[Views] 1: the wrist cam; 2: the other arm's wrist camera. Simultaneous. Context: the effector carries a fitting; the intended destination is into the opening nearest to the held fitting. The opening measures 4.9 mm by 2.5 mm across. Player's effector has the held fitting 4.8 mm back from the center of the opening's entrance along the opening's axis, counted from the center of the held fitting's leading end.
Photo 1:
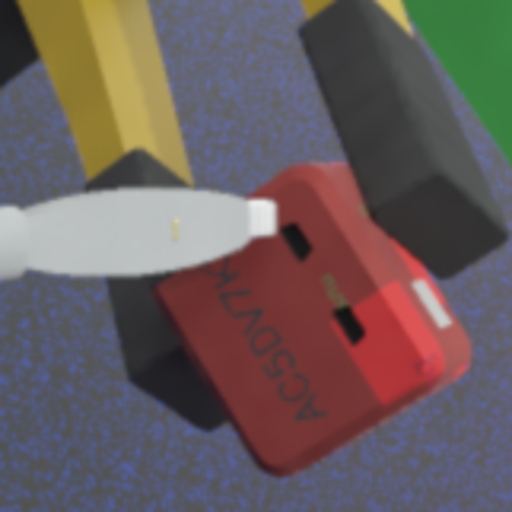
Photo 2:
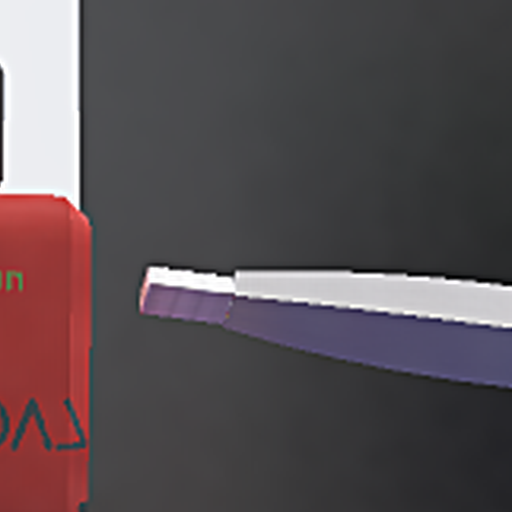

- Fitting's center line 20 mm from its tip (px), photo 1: [182, 226]
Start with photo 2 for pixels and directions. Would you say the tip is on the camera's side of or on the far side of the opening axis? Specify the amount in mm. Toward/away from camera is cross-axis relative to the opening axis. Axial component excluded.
3.3 mm to the camera's side
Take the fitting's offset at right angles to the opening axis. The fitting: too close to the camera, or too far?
Too close
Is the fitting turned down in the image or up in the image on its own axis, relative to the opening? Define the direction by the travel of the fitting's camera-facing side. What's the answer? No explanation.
Up
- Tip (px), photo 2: [144, 288]
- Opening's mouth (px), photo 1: [296, 240]
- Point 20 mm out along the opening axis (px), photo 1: [238, 249]
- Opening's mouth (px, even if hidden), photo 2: [76, 287]
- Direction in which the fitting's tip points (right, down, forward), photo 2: [-0.98, -0.14, -0.15]
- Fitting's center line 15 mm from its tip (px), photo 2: [332, 313]
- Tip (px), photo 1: [268, 218]
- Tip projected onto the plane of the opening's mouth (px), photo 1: [281, 217]
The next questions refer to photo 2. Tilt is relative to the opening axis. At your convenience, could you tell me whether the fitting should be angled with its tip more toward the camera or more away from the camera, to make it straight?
Toward
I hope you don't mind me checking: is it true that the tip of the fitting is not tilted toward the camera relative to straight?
Yes
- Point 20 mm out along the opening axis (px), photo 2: [321, 289]
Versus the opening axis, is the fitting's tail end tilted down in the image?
Yes
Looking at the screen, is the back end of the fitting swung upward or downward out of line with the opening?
downward
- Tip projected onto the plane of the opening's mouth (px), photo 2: [84, 288]
